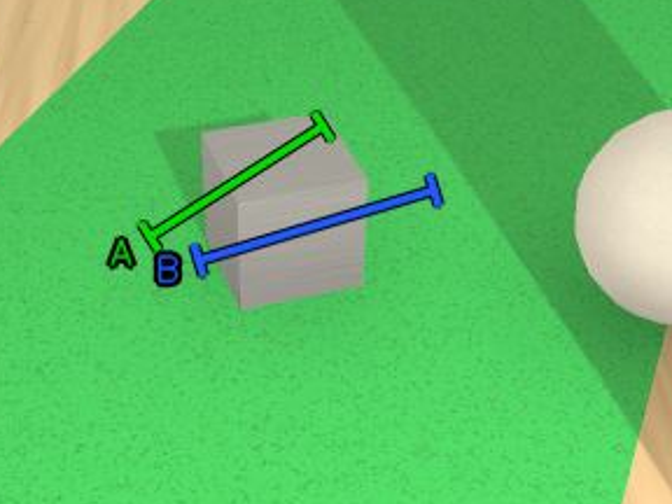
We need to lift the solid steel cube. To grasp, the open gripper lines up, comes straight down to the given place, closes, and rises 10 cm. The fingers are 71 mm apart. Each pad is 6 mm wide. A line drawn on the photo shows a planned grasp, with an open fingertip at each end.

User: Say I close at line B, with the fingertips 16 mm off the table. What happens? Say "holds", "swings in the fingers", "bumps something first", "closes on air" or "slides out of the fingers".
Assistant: holds
